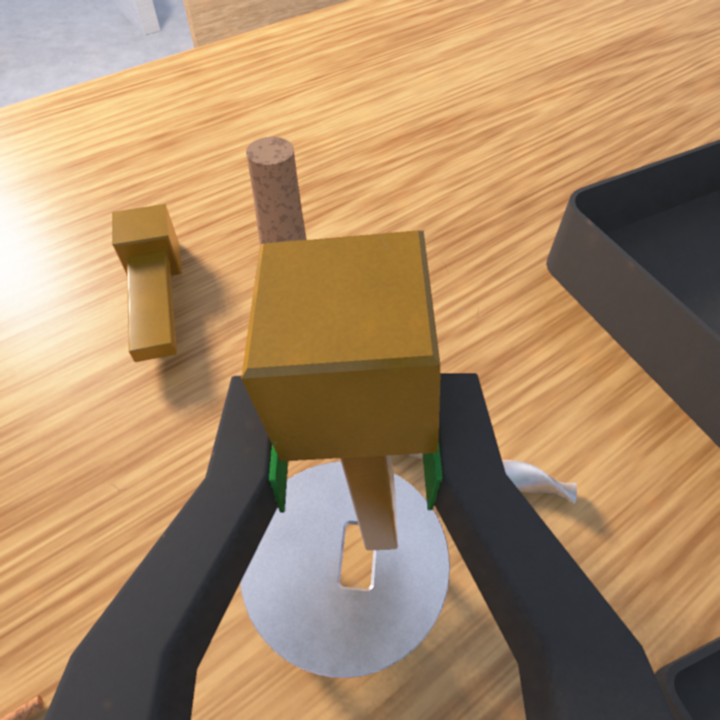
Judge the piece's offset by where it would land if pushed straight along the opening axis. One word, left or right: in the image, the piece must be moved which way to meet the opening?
left
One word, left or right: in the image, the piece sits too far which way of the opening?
right
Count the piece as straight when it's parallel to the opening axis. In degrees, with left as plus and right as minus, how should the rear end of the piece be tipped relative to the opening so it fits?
-6°
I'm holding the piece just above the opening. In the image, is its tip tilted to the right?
Yes
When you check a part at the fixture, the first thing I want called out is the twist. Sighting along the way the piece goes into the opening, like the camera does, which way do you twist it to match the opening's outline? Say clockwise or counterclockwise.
clockwise
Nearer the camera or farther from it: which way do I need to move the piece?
Nearer the camera.
